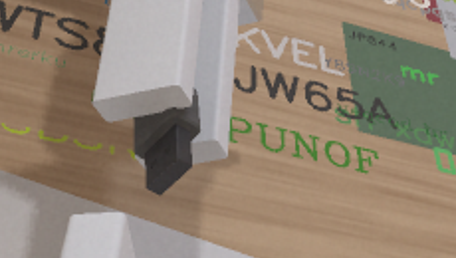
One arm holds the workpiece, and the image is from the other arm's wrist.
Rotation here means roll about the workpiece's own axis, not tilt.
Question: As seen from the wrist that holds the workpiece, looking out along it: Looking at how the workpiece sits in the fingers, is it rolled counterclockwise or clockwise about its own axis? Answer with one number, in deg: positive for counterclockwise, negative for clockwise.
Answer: -27
